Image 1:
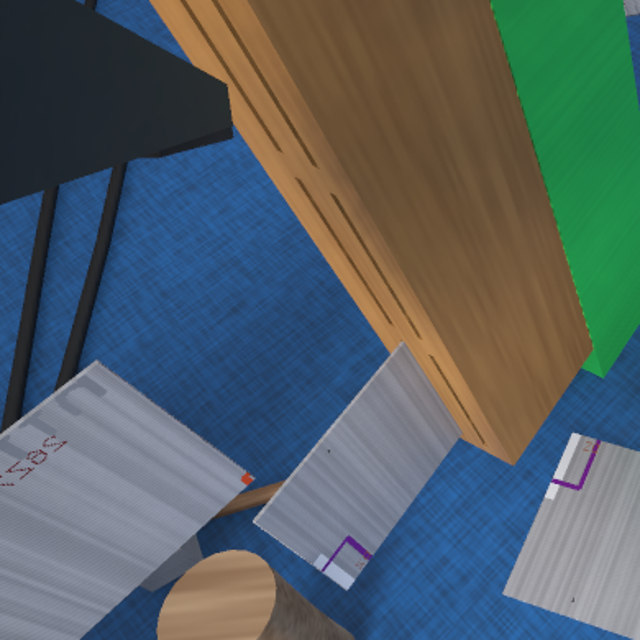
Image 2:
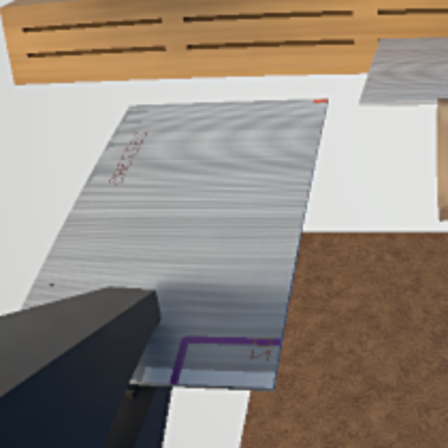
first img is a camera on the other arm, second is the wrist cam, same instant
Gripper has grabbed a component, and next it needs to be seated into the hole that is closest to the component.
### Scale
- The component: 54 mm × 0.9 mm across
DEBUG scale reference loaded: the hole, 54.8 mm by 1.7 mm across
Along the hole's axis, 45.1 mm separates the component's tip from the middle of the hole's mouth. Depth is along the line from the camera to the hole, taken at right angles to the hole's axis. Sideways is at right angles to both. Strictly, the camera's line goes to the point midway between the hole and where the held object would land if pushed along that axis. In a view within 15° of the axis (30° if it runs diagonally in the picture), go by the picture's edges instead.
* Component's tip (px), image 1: (186, 426)
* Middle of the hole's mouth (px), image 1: (350, 260)
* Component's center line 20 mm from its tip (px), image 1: (91, 507)
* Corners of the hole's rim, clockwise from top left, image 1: (295, 179), (302, 182), (394, 325), (389, 322)
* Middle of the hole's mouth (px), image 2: (268, 44)
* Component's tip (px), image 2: (225, 102)
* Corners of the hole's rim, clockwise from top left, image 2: (188, 44), (352, 39), (352, 44), (189, 49)
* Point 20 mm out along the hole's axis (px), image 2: (251, 65)
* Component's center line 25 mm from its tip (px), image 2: (200, 162)
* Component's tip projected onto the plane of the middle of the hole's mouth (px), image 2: (267, 48)
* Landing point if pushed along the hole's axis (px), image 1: (344, 257)

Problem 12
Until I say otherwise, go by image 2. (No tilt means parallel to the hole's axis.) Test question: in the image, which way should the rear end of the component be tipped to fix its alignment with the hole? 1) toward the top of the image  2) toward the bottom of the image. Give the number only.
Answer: 1

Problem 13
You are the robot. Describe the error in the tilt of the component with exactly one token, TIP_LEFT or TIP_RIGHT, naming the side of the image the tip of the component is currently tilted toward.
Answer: TIP_LEFT

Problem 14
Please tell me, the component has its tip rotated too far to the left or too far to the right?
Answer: Too far to the left.

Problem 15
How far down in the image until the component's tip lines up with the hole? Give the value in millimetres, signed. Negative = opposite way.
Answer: -2

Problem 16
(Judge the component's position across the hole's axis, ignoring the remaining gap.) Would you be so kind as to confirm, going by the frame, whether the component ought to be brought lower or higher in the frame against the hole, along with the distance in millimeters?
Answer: Higher, 2 mm
